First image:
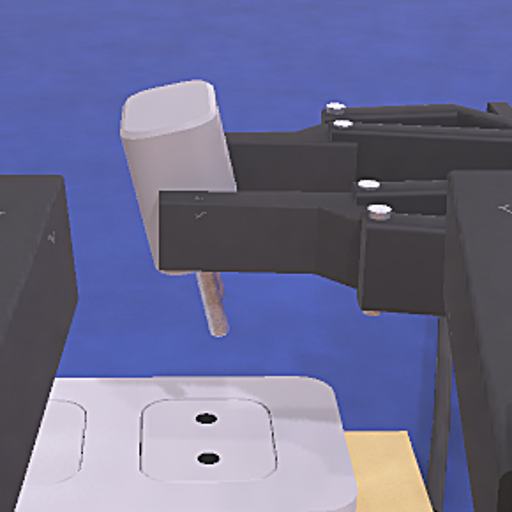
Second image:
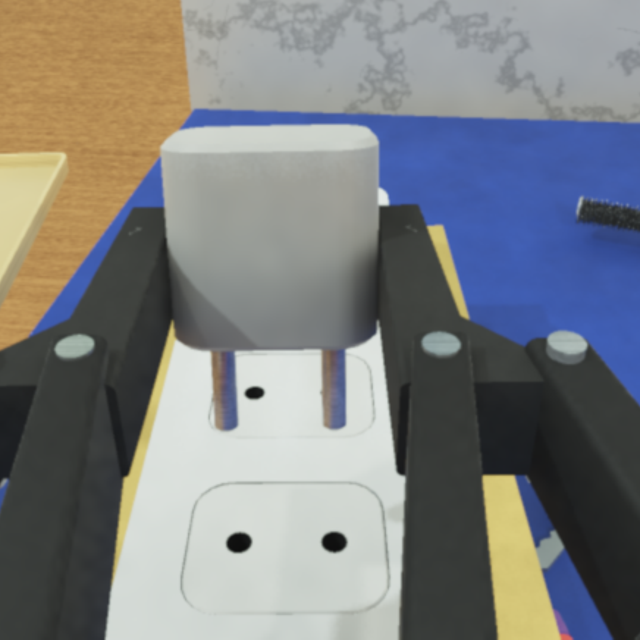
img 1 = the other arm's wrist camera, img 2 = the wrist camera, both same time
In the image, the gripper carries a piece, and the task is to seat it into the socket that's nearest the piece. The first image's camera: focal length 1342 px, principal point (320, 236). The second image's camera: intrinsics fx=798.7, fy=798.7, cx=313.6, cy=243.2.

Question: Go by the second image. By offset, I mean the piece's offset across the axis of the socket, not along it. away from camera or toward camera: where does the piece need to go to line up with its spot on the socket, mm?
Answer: away from camera, 2.2 mm
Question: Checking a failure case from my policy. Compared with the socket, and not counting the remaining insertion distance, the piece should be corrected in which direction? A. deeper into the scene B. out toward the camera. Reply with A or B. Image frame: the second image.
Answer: A
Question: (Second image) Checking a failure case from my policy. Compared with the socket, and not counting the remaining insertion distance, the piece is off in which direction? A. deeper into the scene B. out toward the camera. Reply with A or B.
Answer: B
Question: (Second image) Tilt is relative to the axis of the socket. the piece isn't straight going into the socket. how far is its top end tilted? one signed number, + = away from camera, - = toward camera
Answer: +14°
